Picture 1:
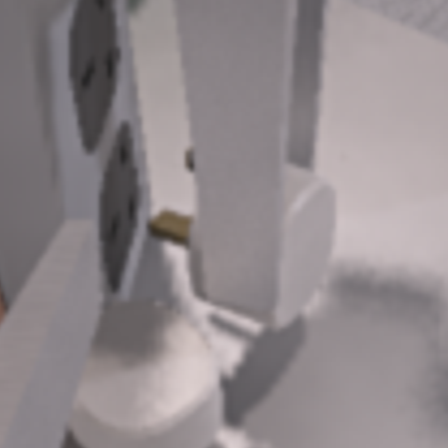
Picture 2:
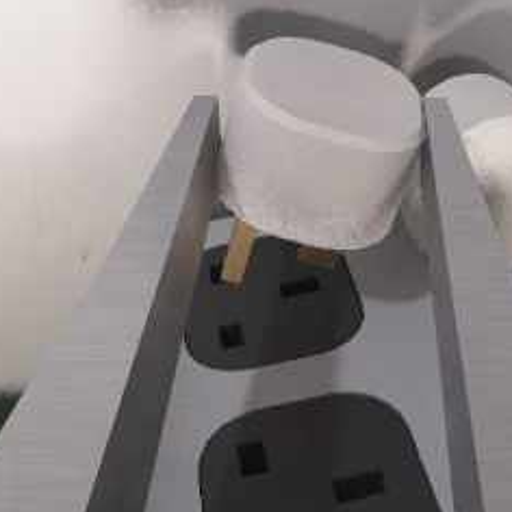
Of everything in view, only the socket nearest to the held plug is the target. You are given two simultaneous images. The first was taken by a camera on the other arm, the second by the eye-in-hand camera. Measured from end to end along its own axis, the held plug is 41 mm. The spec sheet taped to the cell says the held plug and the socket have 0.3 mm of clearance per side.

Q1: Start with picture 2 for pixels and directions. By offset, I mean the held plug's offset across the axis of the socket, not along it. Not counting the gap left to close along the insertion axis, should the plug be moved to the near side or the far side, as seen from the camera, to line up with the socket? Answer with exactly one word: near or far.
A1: far

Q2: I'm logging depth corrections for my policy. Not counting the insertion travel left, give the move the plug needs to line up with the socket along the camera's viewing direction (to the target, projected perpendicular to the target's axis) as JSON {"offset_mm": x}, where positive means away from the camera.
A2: {"offset_mm": 6}

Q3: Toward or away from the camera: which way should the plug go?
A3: Away from the camera

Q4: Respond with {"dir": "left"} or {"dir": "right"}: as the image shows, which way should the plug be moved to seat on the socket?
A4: {"dir": "left"}

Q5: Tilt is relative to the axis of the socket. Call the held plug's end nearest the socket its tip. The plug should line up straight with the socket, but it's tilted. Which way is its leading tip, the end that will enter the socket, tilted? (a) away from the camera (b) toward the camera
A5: a

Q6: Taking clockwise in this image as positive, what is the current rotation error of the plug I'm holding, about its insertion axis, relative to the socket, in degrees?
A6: +14°

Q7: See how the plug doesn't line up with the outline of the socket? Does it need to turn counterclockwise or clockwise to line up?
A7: counterclockwise

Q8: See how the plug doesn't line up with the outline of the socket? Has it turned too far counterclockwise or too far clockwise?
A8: clockwise

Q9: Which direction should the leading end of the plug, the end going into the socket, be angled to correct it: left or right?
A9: right

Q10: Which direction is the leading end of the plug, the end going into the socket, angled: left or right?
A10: left
